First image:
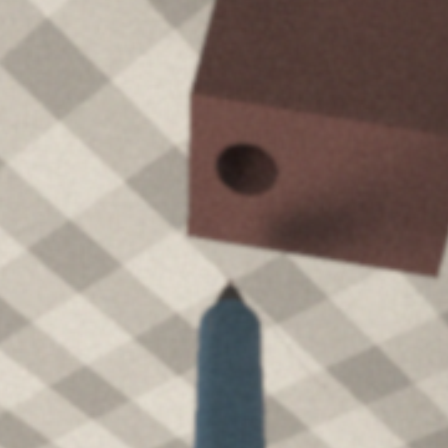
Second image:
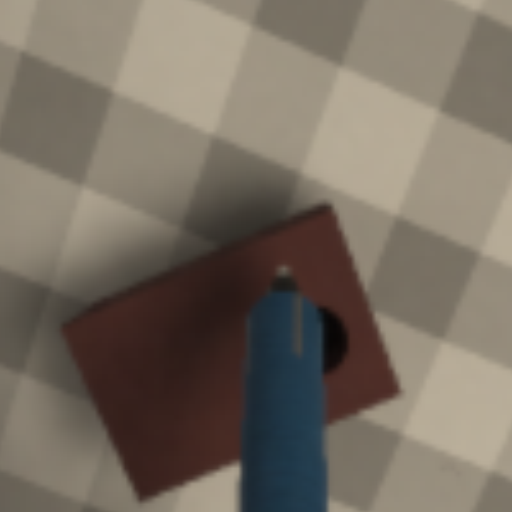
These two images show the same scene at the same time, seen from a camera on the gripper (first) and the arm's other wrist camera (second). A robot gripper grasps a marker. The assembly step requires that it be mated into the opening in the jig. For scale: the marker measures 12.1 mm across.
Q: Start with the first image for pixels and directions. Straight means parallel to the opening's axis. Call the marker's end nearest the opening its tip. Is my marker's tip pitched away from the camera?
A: Yes.

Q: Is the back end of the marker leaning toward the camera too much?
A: Yes

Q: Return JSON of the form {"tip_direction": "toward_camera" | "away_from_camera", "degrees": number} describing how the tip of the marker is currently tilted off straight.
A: {"tip_direction": "away_from_camera", "degrees": 21}

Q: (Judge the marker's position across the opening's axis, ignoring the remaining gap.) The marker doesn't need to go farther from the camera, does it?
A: No, it doesn't.

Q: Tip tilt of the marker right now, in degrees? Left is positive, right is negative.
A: +6°

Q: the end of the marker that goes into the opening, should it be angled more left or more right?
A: right
